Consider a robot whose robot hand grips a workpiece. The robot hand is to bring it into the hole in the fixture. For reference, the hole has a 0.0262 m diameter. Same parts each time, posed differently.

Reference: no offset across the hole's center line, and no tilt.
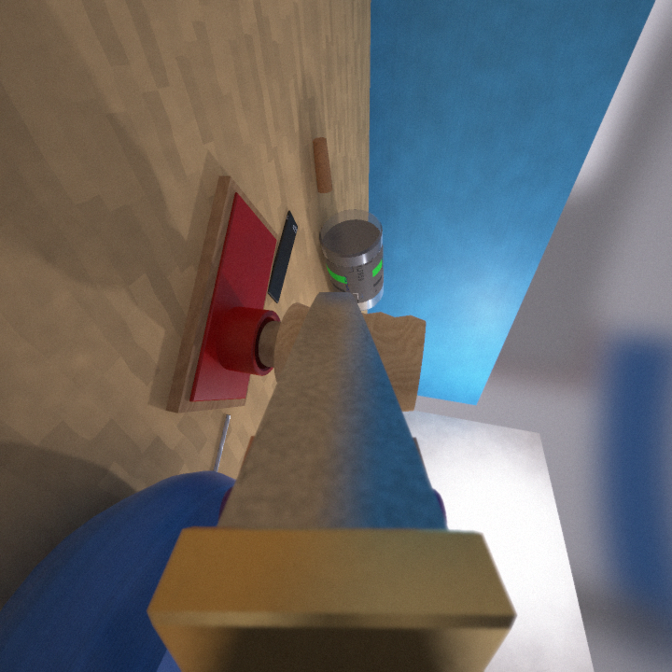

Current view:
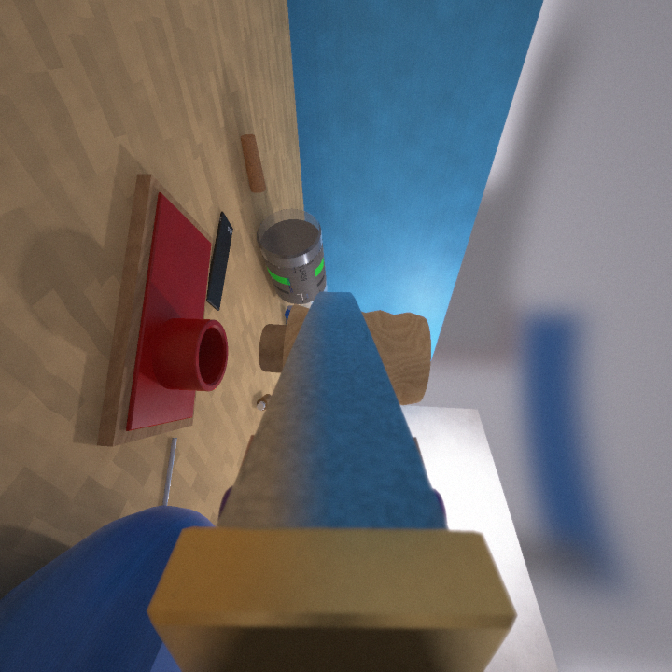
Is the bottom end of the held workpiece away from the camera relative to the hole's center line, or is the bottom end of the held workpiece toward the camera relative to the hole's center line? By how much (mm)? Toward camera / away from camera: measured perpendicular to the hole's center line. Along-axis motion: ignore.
Away, 6.1 mm
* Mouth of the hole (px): [213, 355]
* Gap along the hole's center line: 22.3 mm

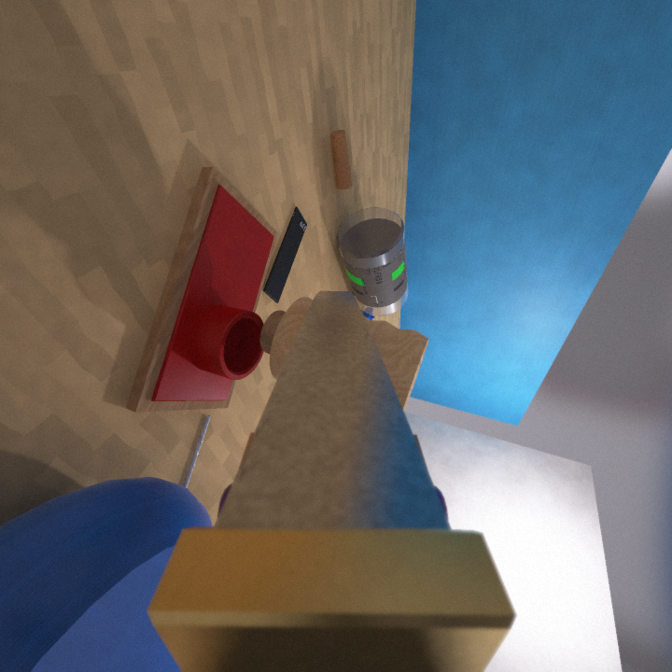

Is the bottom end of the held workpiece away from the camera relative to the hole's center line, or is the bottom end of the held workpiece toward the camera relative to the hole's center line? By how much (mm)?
Away, 13.8 mm
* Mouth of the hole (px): [245, 345]
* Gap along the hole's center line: 4.0 mm

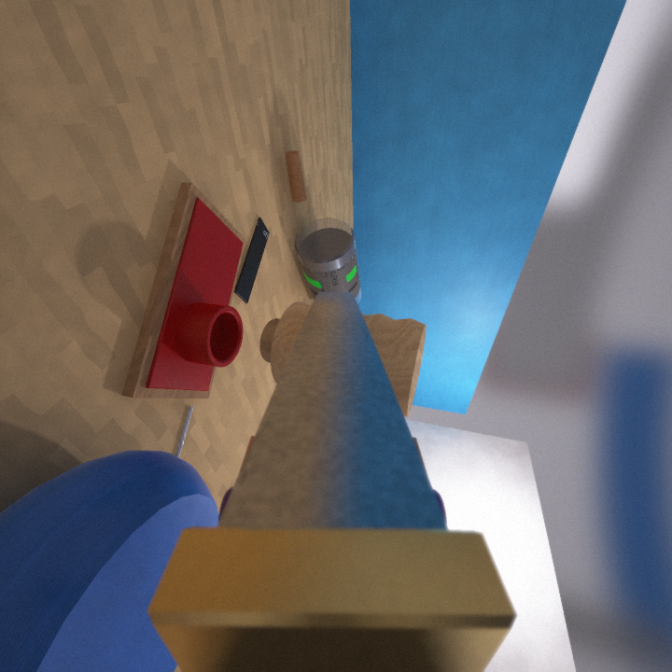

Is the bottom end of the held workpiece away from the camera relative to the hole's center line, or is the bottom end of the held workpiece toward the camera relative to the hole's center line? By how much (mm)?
Toward, 0.9 mm
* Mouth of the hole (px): [226, 336]
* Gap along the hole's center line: 26.7 mm

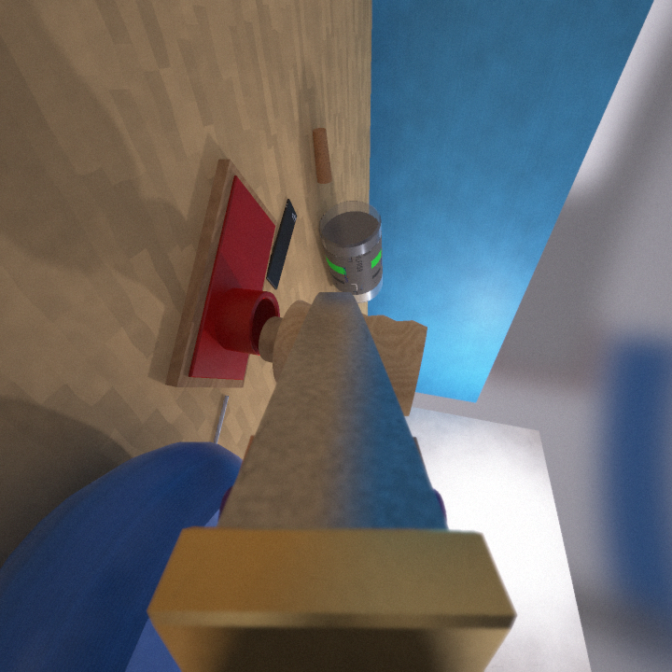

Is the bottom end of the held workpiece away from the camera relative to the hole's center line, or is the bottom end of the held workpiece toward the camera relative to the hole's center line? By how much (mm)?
Toward, 2.4 mm
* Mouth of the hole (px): [266, 323]
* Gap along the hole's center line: 4.3 mm

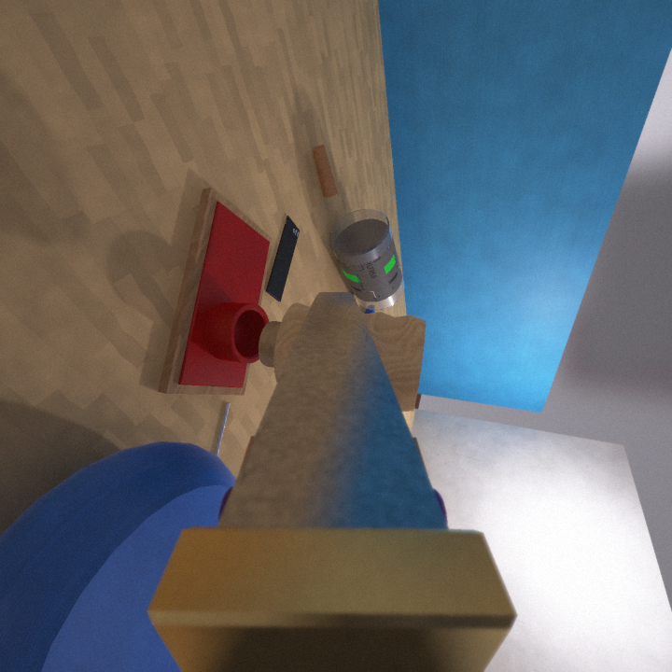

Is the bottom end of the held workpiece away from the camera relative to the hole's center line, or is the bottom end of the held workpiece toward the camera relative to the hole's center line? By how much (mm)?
Toward, 7.5 mm
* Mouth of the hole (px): [252, 333]
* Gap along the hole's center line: 17.3 mm

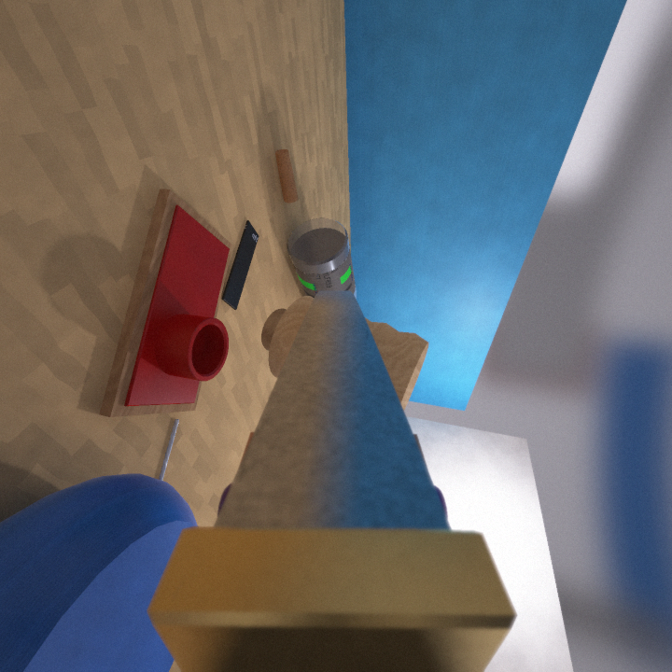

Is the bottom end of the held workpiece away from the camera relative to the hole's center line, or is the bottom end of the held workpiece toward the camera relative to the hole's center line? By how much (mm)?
Away, 5.9 mm
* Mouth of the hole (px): [210, 349]
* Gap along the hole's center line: 31.1 mm

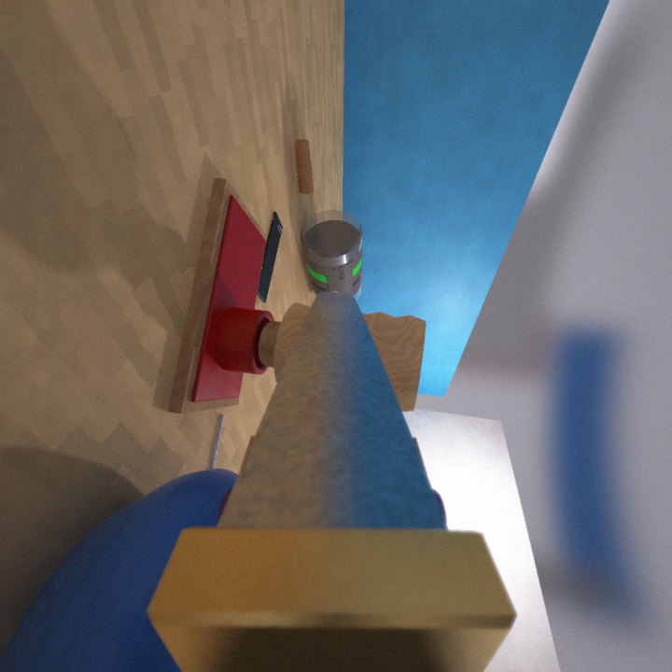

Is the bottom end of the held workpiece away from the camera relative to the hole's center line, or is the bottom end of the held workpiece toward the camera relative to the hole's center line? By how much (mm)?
Toward, 3.8 mm
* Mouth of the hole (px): [265, 342]
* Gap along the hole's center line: 3.5 mm
